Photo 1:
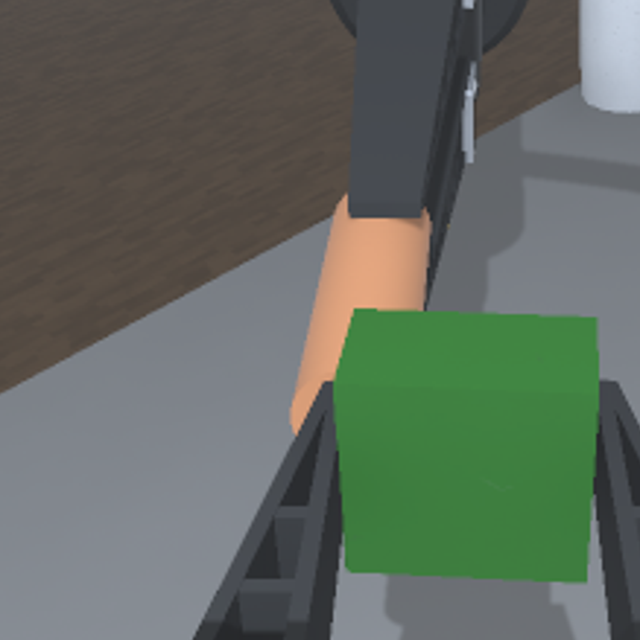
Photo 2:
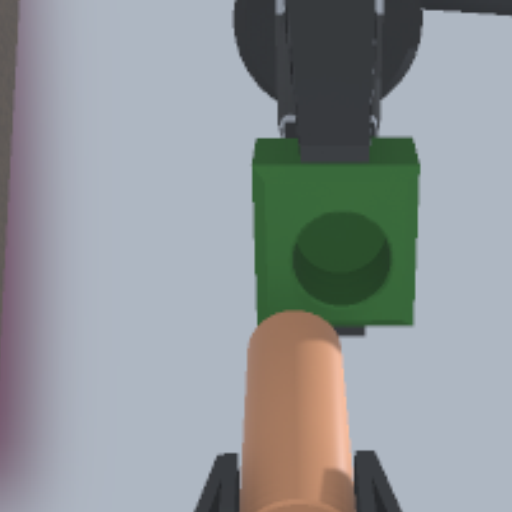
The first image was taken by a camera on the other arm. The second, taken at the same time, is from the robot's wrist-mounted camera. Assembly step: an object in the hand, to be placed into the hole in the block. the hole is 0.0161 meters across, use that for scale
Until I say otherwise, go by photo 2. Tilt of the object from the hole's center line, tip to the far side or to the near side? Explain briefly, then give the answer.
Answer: If it were straight, the object would be seen about 26° from end-on
It's seen about 29° from end-on
Its rear end leans 29 - 26 = 3° to the far side, so its tip points to the near side
Answer: Near side

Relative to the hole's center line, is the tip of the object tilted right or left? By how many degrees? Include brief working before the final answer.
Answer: Tip at x=294, y=353
30 mm back along its center line: x=296, y=455
If it were straight, that would be at x=290, y=446
The difference has a component of 5.5 px right
At about 6.98 px/mm, that's 5.5 / 6.98 = 0.8 mm
Its rear end leans asin(0.8 / 30) = 2° that way, so its tip points left
Answer: Left, 2°

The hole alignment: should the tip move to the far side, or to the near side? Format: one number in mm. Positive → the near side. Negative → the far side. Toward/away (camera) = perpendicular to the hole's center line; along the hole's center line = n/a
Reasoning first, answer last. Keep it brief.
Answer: Photo 2: tip at x=294, y=353, hole at x=341, y=261
Photo 1: tip at x=351, y=420, hole at x=464, y=390
Let g be the gap along the axis, d the offset away from photo 2's camera, and s the offset to the right in photo 2
s ≈ -7.8 mm
In photo 2 it looks 14.6 mm out along the axis: 0.37 g + 0.93 d + 0.05 s = 14.6
In photo 1 it looks -5.6 mm out along the axis: 0.57 g - 0.09 d + 0.82 s = -5.6
Solving: g = 3.7 mm, d = 14.6 mm
Answer: 14.6
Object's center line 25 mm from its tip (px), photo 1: x=368, y=314
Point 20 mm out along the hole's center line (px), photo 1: x=475, y=305
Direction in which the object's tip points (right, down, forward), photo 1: [-0.02, 0.56, -0.83]
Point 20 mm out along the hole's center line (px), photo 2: x=344, y=312
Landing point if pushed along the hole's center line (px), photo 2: x=295, y=343
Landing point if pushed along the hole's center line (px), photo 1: x=347, y=437

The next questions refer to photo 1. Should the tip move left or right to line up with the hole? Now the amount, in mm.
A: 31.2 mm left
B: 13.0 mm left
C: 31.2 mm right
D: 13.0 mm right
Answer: D

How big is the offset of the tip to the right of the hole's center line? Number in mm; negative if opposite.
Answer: -13.0
